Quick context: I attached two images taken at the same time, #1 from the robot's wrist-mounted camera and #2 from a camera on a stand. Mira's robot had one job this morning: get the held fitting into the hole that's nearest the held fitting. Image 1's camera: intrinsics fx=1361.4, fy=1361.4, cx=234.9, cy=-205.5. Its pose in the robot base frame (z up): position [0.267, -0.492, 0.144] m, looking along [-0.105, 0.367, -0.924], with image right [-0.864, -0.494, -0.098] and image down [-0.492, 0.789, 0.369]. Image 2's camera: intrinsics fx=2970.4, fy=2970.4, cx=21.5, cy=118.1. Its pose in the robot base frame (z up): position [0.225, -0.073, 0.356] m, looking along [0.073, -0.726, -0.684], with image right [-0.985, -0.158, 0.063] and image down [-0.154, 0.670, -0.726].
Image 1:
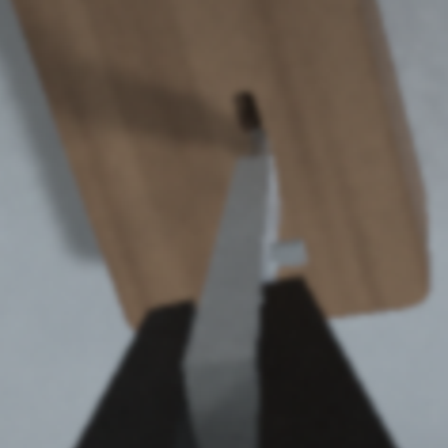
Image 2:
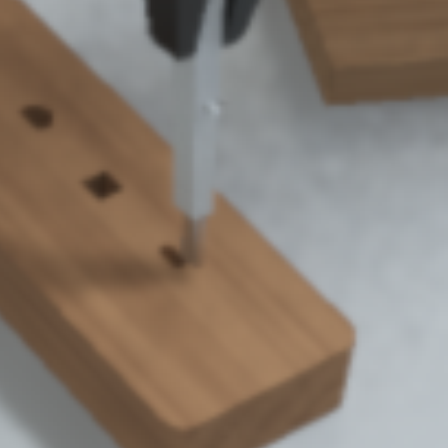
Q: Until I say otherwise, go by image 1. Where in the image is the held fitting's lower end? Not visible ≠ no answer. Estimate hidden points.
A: (262, 148)
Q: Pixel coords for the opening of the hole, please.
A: (247, 112)
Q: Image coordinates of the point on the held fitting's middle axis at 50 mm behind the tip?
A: (228, 386)
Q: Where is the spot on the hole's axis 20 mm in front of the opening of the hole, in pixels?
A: (229, 230)
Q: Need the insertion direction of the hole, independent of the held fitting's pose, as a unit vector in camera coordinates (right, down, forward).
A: [0.10, -0.37, 0.92]
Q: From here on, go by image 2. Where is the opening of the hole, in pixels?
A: (172, 256)
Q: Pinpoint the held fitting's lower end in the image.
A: (192, 260)
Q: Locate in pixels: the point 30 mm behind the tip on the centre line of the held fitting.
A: (195, 94)
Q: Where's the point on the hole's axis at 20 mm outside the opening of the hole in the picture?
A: (184, 167)
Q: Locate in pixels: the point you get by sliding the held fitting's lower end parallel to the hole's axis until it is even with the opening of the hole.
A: (191, 268)
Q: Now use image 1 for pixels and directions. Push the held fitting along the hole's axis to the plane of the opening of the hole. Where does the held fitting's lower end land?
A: (264, 138)
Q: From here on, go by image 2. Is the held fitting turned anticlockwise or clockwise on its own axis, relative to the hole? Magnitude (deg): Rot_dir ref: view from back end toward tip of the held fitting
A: clockwise, 5°
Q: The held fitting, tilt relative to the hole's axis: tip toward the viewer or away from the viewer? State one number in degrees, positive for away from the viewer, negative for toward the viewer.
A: -15
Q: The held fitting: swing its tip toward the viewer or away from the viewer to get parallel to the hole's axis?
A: away
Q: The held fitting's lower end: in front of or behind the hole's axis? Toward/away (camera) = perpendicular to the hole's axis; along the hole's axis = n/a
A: in front
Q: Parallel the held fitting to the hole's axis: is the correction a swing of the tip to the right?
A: no
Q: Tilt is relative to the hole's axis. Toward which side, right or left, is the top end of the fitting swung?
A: left
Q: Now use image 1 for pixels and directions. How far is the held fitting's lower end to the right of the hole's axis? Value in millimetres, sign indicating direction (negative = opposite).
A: 2.3
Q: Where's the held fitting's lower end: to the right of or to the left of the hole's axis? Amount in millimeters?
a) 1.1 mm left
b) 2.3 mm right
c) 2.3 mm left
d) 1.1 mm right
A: b
